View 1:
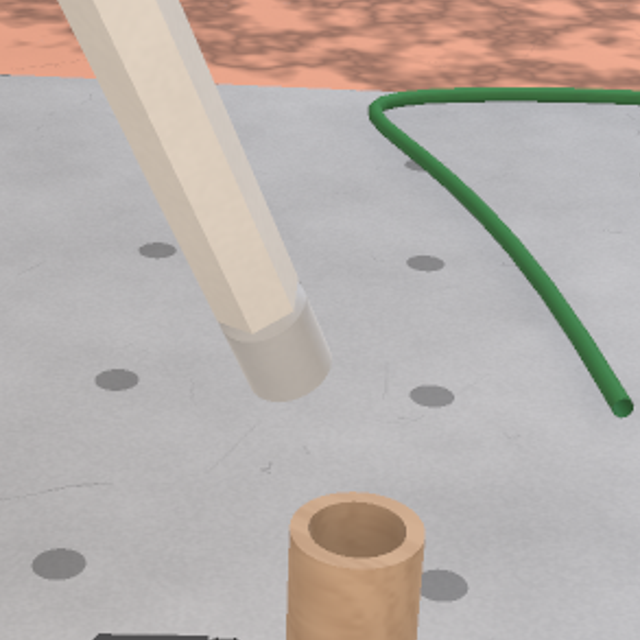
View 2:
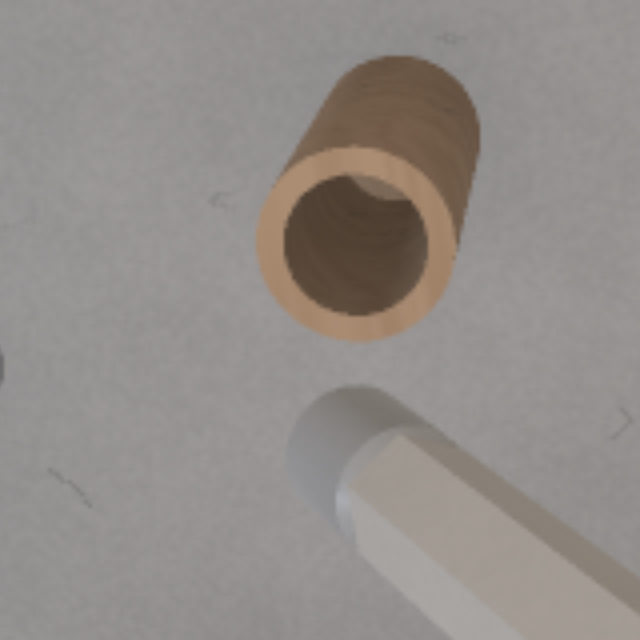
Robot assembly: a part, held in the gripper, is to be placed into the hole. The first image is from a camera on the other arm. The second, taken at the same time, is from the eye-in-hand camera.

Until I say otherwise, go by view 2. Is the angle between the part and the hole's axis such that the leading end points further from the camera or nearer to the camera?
Further

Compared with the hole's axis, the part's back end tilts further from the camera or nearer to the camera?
Nearer

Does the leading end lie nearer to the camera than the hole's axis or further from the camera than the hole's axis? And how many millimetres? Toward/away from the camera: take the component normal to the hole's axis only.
Further, 8 mm
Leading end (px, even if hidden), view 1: (292, 374)
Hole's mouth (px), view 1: (357, 529)
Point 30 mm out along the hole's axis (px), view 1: (375, 223)
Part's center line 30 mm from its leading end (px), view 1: (176, 124)
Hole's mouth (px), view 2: (355, 245)
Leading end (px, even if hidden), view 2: (344, 446)
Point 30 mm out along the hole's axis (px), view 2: (294, 397)
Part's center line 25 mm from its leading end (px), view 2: (530, 598)
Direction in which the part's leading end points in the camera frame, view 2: [-0.41, -0.29, 0.87]
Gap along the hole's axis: 12 mm
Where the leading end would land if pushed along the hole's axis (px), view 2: (365, 380)
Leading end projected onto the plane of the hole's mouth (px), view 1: (289, 490)
